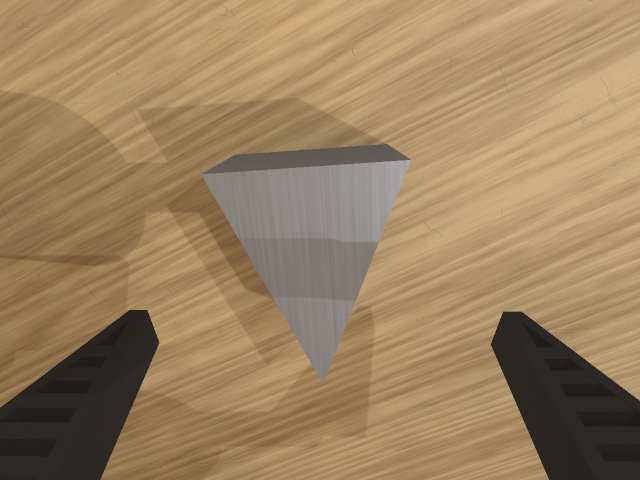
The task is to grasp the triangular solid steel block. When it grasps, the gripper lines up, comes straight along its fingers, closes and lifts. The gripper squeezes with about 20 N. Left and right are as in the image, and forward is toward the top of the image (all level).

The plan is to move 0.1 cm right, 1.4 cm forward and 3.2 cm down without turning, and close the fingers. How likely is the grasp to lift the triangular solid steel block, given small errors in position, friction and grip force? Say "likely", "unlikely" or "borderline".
likely

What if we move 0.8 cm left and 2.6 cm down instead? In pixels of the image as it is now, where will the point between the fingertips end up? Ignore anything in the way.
[299, 284]

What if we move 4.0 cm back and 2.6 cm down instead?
[323, 382]

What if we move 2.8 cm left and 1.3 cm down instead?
[231, 303]
